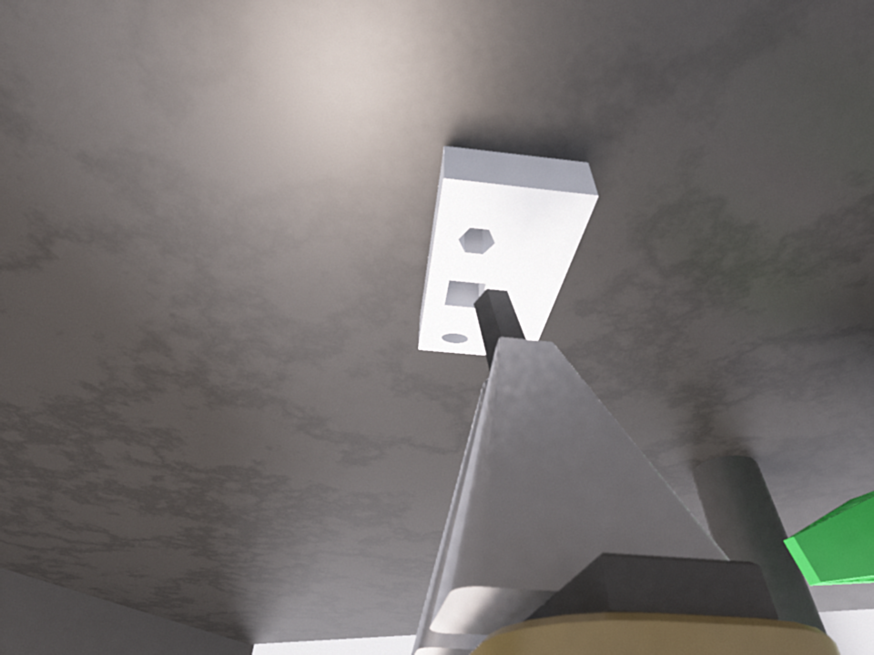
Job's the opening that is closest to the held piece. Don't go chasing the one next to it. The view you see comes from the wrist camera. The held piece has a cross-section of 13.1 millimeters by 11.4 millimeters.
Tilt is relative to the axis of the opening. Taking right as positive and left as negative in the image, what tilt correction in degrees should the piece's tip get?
6°
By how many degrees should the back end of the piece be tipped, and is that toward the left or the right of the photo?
6°, toward the left.
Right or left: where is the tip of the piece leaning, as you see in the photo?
left
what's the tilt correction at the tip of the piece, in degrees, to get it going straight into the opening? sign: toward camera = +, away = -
+20°
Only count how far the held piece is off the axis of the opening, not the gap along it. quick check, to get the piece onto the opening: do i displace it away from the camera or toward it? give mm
toward the camera, 1.1 mm
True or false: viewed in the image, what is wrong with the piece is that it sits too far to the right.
True
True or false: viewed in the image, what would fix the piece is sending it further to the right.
False
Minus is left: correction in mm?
-4.3 mm
